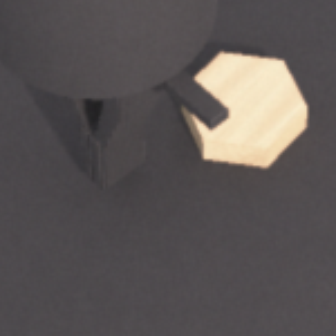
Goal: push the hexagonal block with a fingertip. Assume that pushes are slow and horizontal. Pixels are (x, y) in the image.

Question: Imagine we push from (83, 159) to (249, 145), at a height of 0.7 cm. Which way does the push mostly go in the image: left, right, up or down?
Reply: right

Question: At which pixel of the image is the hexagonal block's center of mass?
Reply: (243, 108)

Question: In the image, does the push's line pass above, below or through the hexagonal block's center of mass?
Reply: Below it

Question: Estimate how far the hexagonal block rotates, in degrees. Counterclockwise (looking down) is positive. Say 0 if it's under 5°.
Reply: 44
